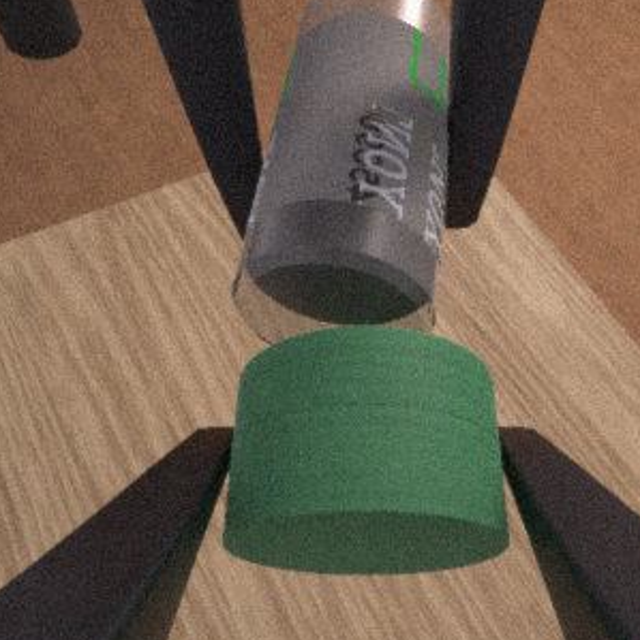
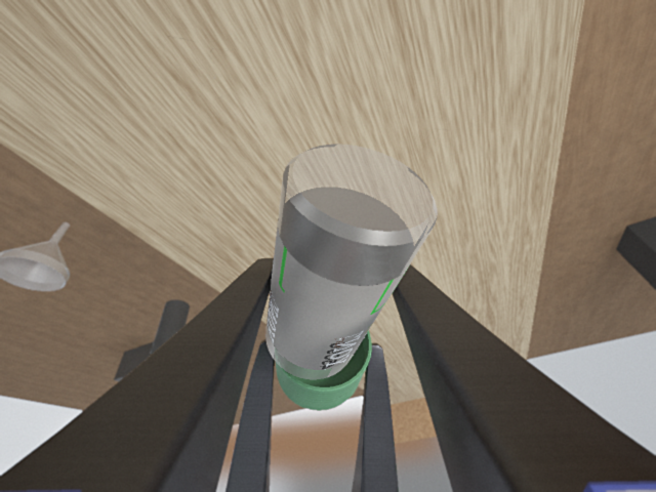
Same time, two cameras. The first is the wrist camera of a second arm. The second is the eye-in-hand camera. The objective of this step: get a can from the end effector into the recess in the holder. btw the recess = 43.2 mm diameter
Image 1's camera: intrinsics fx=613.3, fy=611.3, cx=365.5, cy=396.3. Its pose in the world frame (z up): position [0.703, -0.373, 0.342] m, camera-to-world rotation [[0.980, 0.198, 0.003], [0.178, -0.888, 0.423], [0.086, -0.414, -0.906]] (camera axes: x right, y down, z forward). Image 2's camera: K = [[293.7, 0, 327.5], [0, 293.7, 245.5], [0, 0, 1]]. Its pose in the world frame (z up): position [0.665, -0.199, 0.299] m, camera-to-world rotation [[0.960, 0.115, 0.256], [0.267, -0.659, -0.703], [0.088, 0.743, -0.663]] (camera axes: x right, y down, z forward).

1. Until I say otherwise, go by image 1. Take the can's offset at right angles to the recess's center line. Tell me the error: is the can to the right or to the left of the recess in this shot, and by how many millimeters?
To the left, 6 millimeters

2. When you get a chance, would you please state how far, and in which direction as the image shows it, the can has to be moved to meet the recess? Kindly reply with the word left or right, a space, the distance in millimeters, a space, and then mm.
right 6 mm

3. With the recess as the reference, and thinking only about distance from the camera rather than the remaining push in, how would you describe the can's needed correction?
Further from the camera

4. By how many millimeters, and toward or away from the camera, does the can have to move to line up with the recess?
4 mm away from the camera.

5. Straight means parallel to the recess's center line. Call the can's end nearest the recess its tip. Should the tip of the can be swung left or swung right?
It should be swung right.
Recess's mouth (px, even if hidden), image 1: x=366, y=392
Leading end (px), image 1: x=332, y=322
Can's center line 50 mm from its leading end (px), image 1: x=362, y=133
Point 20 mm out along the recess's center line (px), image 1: x=366, y=302
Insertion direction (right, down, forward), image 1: [0.00, 0.90, -0.44]
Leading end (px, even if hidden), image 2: x=310, y=334
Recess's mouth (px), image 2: x=323, y=338
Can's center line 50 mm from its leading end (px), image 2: x=337, y=259
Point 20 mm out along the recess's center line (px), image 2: x=327, y=316
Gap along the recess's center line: 12 mm
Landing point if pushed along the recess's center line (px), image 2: x=309, y=347
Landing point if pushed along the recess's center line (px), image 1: x=330, y=381

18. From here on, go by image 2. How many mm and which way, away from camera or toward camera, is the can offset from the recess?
5 mm toward the camera.

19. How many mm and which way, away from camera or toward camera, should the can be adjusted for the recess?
5 mm away from the camera.

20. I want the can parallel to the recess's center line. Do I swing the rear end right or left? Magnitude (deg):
Left, 6 degrees

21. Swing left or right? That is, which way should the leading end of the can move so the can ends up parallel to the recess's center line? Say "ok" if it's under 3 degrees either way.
Right
